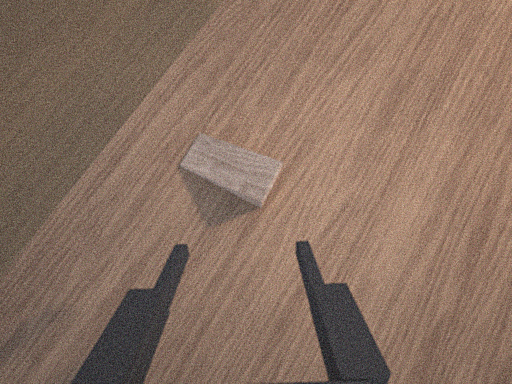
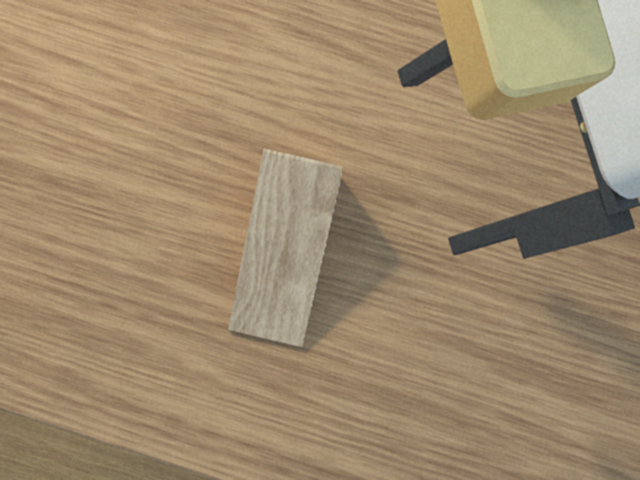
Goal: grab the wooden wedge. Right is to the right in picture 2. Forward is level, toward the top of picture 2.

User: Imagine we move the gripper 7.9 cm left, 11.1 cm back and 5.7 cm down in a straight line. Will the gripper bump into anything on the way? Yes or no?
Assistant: No
